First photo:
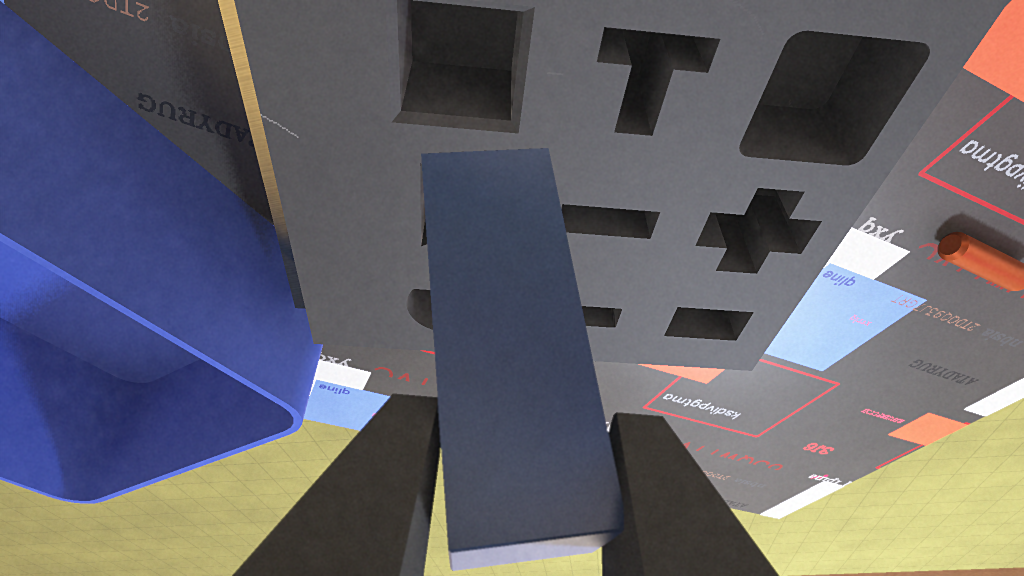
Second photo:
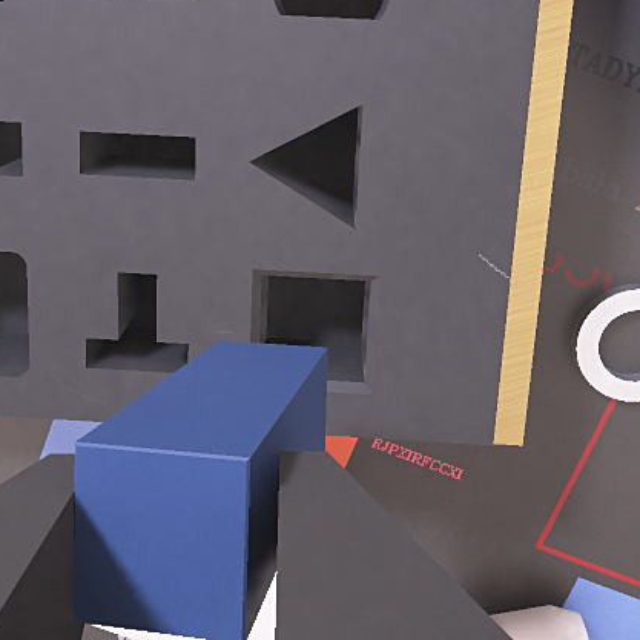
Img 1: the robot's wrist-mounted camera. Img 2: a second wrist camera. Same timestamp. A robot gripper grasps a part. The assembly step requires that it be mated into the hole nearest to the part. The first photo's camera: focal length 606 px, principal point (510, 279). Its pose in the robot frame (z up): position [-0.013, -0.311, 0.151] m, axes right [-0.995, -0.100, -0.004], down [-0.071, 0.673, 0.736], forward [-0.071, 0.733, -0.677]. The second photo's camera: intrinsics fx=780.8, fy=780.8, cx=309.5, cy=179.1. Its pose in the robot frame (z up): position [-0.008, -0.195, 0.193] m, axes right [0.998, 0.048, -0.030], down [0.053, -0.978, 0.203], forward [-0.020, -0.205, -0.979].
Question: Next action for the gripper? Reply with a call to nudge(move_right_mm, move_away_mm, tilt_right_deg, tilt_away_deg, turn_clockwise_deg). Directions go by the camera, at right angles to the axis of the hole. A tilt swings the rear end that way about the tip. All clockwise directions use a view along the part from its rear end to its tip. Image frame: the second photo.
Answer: nudge(5.9, 1.5, 9, 11, 2)
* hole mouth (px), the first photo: (457, 69)
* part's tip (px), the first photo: (483, 190)
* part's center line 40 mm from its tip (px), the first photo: (518, 460)
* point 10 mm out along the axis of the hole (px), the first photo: (454, 98)
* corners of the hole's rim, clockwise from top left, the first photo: (395, 2), (523, 15), (510, 125), (399, 115)
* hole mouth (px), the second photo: (313, 332)
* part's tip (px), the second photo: (271, 399)
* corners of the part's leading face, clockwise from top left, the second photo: (220, 340), (328, 347), (325, 459), (216, 449)
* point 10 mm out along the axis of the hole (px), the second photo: (312, 354)
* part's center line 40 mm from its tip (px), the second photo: (190, 500)
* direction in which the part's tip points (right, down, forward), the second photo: [0.17, 0.00, 0.99]
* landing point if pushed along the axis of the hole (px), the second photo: (284, 322)
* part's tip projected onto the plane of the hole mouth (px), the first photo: (489, 81)
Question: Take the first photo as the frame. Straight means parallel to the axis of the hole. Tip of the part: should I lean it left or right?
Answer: Right.
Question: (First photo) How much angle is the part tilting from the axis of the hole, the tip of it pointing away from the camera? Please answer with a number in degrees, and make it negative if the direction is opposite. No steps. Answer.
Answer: -11
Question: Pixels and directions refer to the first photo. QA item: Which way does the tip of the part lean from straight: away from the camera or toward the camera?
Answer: The tip leans 11° toward the camera.
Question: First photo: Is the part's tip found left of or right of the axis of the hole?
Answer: right
